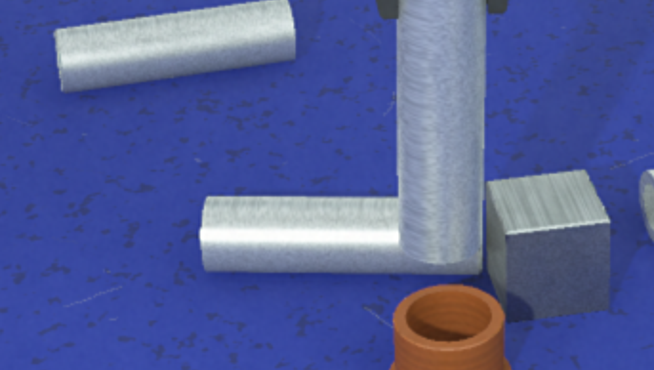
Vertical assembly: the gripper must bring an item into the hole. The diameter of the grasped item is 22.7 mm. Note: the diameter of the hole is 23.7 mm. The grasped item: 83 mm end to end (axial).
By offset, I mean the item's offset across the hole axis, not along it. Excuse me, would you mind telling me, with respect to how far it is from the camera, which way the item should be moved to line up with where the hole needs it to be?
Nearer the camera

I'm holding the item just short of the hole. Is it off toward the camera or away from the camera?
It's off away from the camera.

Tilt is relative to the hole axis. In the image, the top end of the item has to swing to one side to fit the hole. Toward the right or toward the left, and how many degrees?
Toward the left, 2°

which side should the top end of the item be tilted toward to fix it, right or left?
left

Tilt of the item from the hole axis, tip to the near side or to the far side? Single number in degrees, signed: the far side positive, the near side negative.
-1

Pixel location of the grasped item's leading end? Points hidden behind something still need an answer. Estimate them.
(440, 240)

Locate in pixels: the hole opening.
(448, 315)

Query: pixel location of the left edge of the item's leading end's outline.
(398, 240)

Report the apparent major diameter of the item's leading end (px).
84 px

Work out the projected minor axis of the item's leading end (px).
46 px

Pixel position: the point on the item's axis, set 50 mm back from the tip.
(441, 77)

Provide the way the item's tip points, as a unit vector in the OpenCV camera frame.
[-0.01, 0.91, 0.42]

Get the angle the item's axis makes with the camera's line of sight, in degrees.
57°

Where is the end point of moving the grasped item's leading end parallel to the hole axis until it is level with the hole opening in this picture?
(442, 308)

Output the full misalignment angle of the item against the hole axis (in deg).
2°
